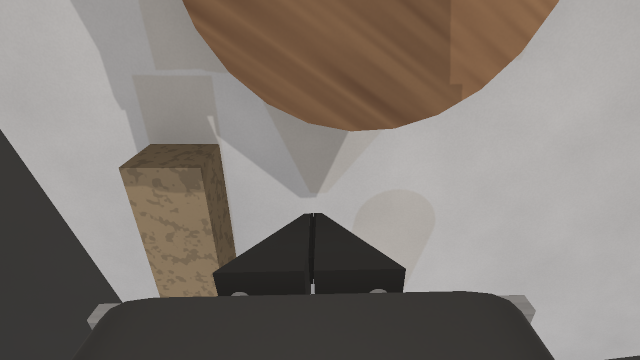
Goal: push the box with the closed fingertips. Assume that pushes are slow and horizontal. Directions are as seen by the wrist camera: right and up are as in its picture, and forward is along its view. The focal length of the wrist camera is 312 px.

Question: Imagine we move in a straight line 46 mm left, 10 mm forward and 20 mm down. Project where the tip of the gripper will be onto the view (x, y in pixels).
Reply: [211, 267]

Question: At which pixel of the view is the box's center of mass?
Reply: [189, 224]

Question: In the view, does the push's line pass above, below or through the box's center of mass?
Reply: Below it

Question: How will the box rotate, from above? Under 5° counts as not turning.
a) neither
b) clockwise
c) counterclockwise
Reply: b

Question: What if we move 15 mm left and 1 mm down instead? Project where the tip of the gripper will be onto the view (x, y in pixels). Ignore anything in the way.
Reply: [275, 228]

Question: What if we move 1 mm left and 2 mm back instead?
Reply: [311, 226]
